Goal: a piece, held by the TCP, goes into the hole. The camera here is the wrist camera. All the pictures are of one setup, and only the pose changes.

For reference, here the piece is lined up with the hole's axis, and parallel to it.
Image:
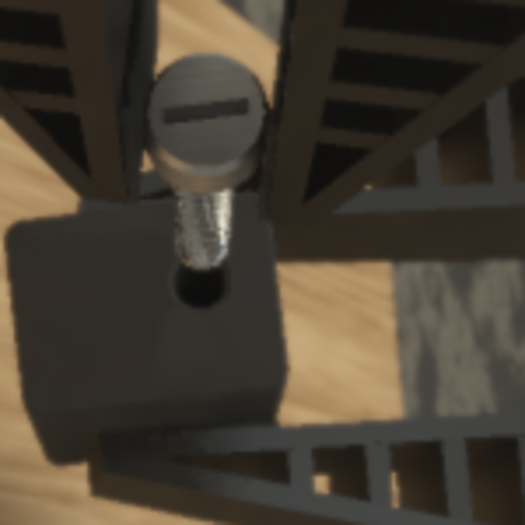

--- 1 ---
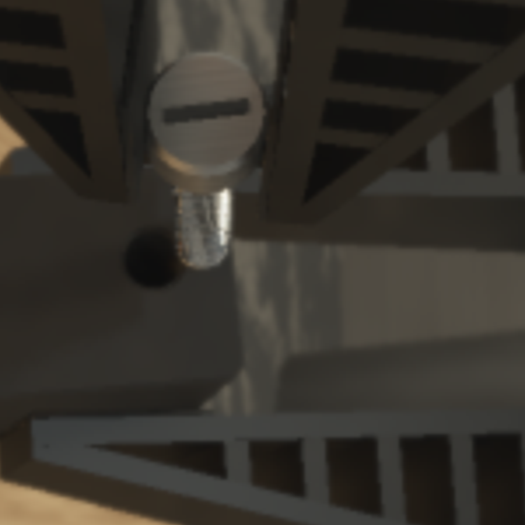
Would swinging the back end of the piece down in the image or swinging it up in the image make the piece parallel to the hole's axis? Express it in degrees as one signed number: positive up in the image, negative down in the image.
-2

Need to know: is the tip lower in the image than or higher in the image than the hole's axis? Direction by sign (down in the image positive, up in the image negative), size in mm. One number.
-1.5

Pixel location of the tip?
(201, 243)

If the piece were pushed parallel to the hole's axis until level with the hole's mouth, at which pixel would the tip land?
(199, 245)

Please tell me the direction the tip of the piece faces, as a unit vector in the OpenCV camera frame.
[0.02, 0.07, 1.00]

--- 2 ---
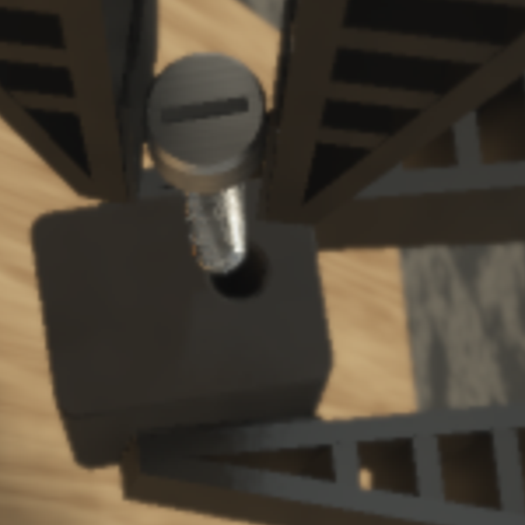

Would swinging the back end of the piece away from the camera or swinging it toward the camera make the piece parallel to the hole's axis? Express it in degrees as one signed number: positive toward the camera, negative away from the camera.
+1

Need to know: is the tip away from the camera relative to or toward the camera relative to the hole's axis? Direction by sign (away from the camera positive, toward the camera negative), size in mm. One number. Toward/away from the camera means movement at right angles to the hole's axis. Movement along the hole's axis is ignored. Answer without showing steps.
+0.8

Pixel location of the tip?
(218, 246)

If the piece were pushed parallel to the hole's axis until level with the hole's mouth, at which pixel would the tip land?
(217, 260)

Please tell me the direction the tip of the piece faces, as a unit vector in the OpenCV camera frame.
[0.08, 0.08, 0.99]

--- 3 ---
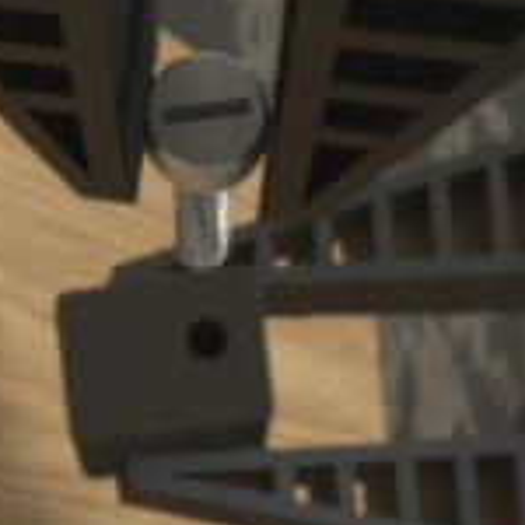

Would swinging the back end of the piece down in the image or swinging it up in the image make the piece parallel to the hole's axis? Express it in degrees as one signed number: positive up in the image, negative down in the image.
0

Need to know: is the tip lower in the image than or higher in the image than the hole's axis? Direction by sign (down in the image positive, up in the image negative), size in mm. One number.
+7.4

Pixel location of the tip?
(201, 243)

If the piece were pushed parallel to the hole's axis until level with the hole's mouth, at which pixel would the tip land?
(195, 395)

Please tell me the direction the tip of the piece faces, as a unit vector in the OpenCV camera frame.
[0.02, 0.07, 1.00]
